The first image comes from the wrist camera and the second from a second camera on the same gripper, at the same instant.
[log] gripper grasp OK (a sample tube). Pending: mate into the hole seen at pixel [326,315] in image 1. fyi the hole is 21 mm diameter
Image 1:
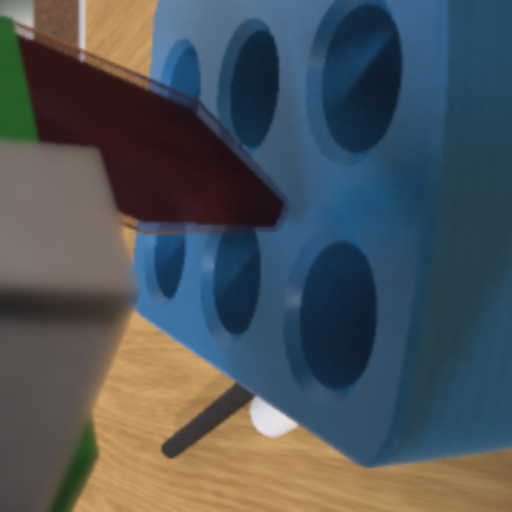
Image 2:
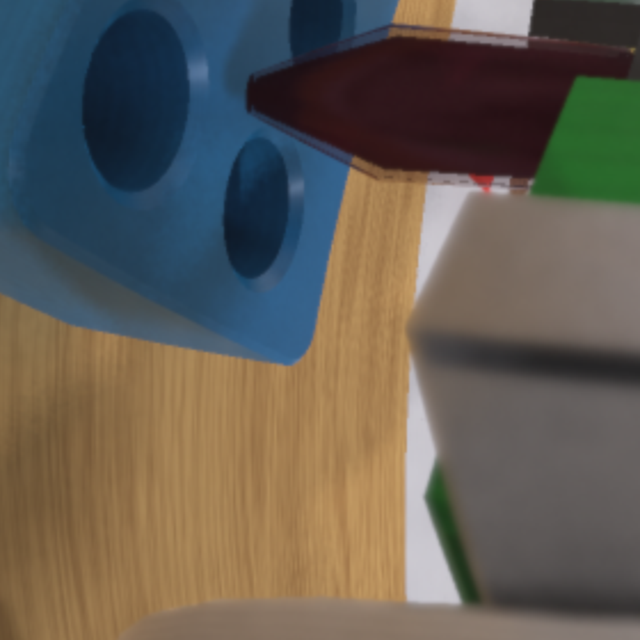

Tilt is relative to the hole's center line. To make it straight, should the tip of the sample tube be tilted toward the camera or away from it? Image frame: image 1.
The tip should be tilted 6° away from the camera.
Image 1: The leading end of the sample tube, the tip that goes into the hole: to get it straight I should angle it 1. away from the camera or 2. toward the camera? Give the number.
1
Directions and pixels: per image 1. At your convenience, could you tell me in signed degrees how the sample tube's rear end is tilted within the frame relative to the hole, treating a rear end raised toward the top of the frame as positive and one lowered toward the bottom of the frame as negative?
+19°
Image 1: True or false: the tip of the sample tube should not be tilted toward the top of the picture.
False
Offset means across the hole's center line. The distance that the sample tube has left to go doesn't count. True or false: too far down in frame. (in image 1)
False
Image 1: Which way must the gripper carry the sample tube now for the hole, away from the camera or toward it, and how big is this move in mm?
Toward the camera, 6.5 mm.
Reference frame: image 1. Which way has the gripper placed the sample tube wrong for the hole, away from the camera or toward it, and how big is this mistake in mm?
Away from the camera, 6.5 mm.
